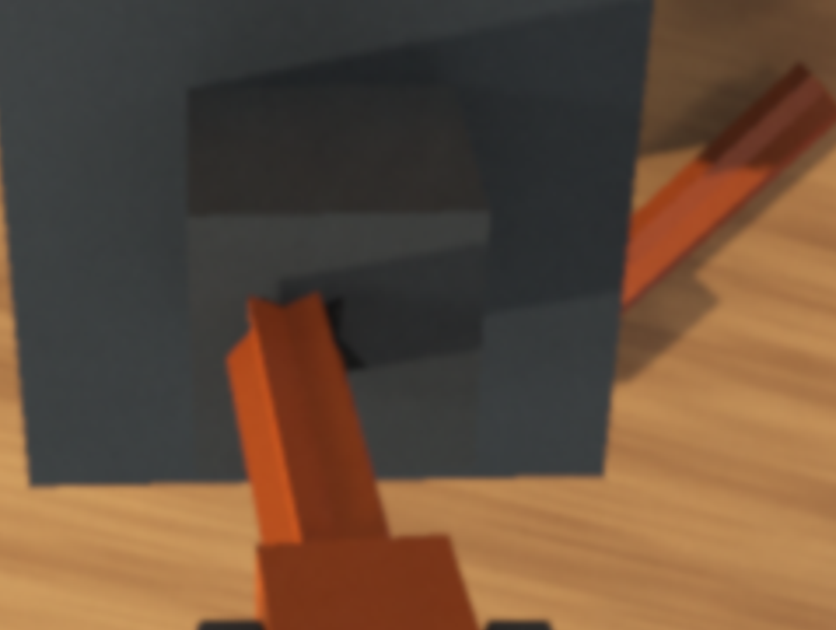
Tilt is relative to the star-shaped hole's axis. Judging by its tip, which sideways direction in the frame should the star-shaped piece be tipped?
Right
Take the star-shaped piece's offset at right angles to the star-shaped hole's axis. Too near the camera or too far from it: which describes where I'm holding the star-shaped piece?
Too near the camera.
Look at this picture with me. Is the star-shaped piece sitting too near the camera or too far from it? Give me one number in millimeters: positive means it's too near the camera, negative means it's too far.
+3 mm
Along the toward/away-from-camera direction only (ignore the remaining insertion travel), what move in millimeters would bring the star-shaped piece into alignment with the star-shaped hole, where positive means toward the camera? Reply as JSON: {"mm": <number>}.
{"mm": -3}
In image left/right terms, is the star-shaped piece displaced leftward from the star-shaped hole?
Yes
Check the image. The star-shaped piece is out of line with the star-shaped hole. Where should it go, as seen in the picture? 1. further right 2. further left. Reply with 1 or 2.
1
